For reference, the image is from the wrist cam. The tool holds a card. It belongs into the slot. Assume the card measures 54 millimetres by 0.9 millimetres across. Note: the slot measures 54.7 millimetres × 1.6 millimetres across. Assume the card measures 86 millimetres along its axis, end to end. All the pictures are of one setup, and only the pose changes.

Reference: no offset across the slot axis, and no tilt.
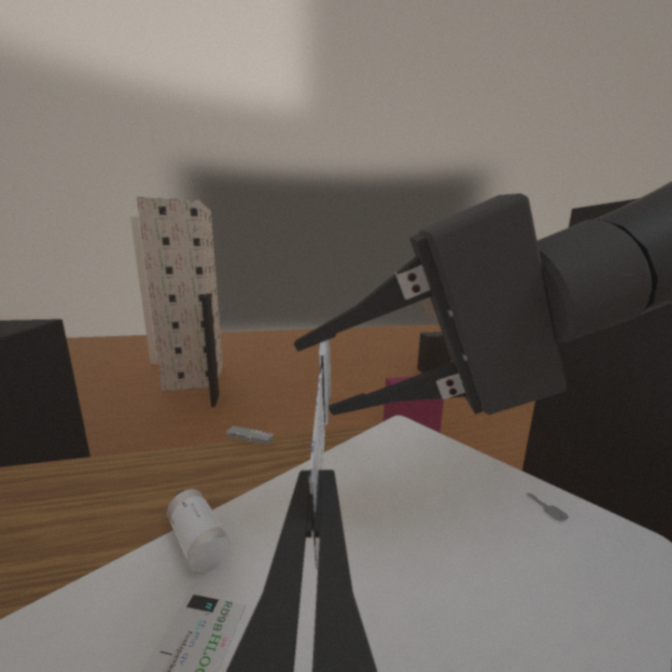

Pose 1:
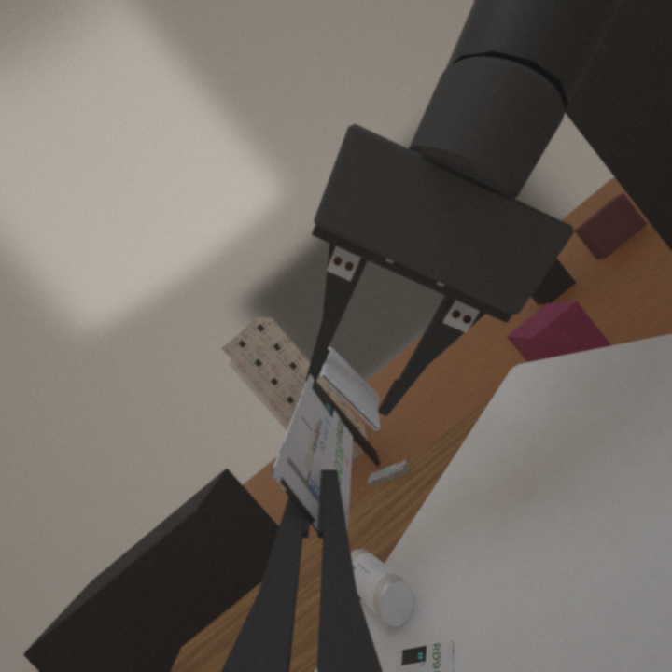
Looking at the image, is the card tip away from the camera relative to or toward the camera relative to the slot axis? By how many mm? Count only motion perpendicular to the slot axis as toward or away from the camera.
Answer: toward, 2 mm

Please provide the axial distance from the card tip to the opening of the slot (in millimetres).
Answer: 10 mm

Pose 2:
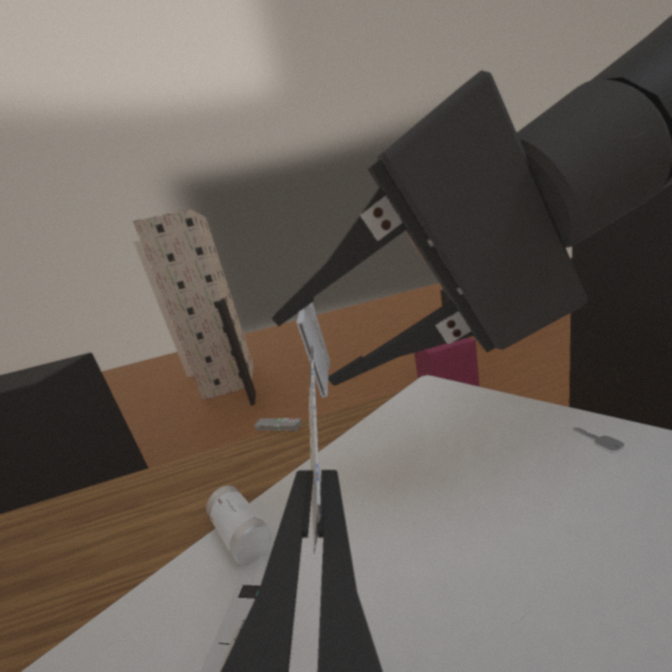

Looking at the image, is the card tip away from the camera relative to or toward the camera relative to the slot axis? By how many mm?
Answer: away, 6 mm

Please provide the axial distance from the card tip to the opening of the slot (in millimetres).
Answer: 8 mm

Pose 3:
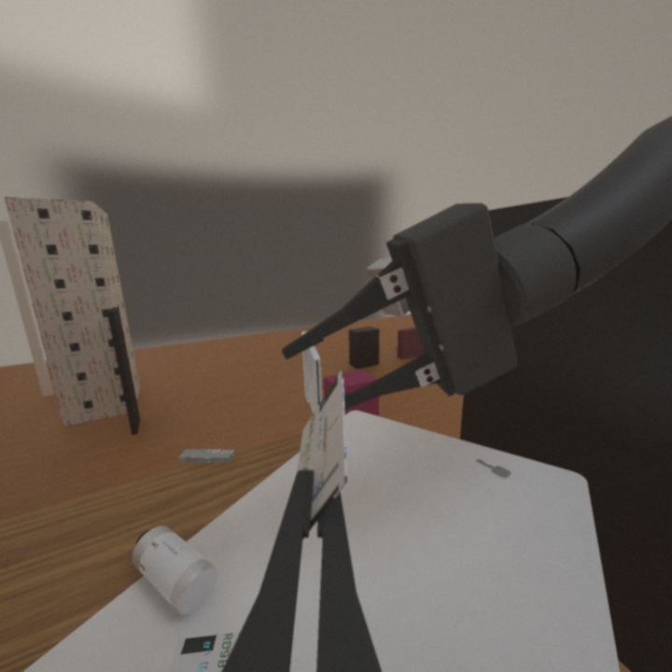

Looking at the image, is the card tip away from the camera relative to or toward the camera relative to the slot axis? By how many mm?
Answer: toward, 4 mm

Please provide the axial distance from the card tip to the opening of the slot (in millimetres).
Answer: 13 mm
